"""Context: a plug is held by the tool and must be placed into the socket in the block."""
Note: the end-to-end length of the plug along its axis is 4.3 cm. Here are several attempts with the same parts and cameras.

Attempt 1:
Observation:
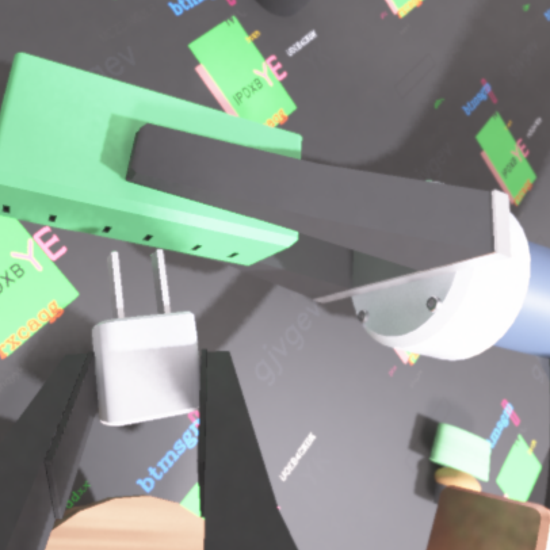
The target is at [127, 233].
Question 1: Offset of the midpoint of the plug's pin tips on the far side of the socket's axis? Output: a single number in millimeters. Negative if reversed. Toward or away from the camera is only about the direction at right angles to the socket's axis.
-10.5

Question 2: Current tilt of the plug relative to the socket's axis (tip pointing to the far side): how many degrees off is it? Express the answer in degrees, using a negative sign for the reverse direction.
-1

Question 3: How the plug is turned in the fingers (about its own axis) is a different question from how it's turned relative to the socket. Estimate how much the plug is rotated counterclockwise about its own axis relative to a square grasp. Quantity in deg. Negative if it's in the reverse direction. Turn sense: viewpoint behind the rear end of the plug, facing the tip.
-24

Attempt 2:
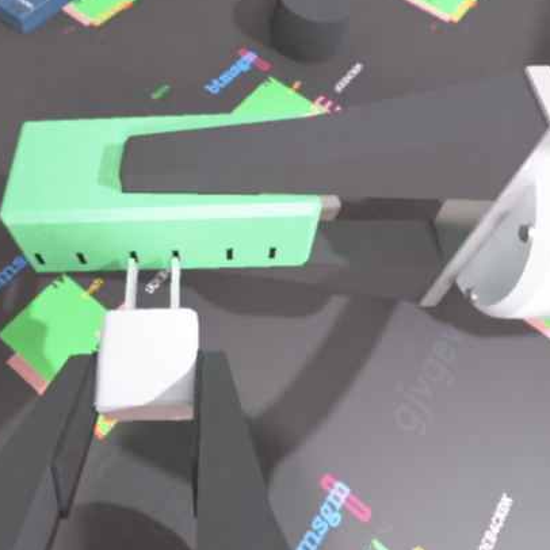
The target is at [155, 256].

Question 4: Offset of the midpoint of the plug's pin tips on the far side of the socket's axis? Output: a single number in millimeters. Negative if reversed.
0.0

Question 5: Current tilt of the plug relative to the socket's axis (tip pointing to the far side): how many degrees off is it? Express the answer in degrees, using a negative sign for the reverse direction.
0

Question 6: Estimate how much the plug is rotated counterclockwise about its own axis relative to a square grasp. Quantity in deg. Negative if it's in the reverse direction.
0

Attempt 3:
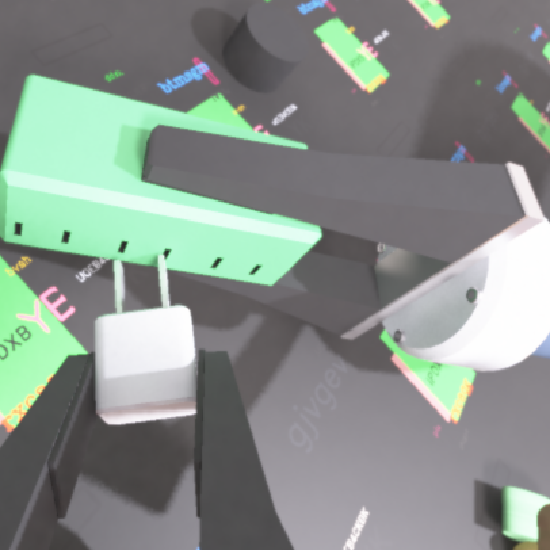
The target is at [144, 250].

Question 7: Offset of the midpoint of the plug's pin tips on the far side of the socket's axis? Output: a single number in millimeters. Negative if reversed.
4.6

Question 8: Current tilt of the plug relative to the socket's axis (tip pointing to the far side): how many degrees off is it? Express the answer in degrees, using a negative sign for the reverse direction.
-1

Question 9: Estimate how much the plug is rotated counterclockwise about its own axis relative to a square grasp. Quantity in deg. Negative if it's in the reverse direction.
0

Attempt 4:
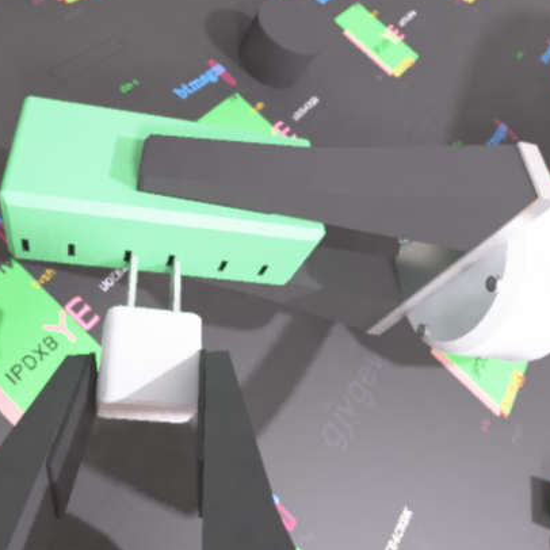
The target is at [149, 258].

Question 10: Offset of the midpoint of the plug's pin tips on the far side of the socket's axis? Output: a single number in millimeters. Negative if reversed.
2.1

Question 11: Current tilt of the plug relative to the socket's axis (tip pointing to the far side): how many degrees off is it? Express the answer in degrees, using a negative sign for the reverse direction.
0

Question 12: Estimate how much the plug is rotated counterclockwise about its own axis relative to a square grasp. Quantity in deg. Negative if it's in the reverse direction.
-18

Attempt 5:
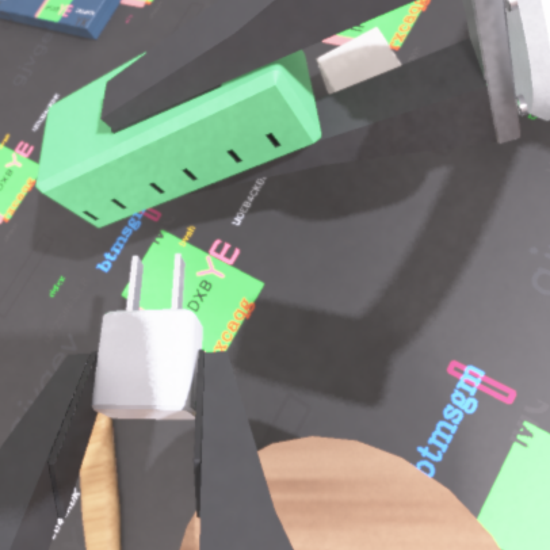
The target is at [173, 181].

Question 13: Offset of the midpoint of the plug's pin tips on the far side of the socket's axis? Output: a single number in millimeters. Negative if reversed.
1.2

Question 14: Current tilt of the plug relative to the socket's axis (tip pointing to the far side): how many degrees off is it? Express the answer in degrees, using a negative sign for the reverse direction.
-3

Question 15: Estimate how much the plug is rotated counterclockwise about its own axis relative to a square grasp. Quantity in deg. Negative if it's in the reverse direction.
9

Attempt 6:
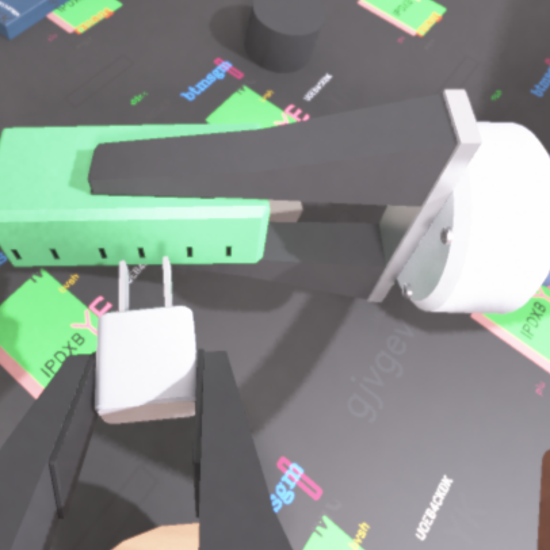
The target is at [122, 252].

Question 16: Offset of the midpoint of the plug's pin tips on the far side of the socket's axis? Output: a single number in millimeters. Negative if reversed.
-13.1

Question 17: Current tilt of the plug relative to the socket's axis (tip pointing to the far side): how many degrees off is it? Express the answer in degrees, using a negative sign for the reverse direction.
1

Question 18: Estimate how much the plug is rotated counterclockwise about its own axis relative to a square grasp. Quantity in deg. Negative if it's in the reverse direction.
0
